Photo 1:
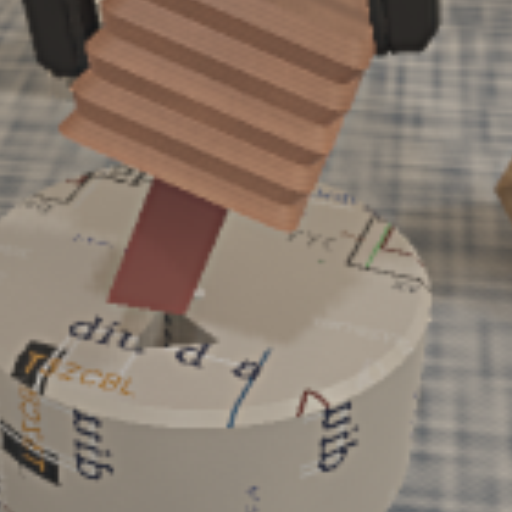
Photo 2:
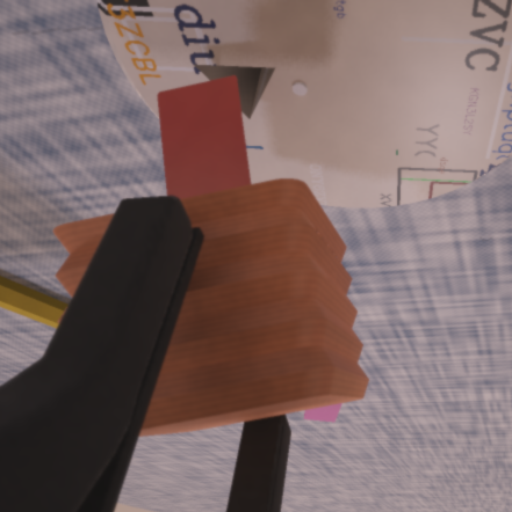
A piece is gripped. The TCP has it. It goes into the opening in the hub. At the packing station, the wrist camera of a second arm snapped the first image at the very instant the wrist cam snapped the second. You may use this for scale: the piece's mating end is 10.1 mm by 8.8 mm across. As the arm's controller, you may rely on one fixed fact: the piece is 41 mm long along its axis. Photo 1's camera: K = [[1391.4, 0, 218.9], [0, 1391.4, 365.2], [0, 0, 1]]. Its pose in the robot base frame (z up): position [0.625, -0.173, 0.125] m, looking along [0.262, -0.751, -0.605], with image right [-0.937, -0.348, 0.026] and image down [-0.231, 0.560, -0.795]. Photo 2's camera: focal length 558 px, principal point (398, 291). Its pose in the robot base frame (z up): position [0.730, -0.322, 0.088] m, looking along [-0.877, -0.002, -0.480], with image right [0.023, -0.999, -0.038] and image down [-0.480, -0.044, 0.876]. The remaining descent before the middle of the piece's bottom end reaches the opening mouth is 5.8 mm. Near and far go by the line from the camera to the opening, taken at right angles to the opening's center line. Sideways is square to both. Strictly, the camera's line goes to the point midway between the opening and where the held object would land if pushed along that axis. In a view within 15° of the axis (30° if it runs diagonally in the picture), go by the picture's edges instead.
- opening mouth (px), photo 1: (172, 330)
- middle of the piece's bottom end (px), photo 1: (139, 296)
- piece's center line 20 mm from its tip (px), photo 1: (198, 145)
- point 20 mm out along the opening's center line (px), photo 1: (173, 185)
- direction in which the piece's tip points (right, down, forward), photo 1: [-0.35, 0.81, 0.47]
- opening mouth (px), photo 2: (240, 85)
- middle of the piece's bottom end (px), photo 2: (206, 95)
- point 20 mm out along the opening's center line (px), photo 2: (211, 201)
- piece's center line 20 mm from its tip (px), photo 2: (224, 243)
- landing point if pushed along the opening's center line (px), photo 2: (215, 65)
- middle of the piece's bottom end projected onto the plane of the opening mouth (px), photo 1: (139, 336)

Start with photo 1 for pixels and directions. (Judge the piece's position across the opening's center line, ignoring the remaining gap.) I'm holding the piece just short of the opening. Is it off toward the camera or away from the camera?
It's off toward the camera.

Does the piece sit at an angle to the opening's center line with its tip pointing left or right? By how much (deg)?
left, 19°

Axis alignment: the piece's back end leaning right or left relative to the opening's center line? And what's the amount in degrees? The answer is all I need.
right, 19°

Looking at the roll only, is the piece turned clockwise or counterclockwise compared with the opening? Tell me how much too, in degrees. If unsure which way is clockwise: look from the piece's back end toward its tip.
counterclockwise, 7°

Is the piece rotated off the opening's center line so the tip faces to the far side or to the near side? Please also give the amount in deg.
near side, 6°
